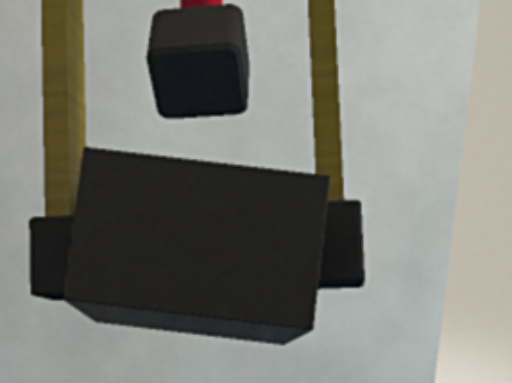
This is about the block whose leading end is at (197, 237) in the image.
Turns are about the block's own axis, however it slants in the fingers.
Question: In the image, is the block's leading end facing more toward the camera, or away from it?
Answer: Toward

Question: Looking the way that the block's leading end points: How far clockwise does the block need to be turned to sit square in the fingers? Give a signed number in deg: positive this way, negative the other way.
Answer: 9
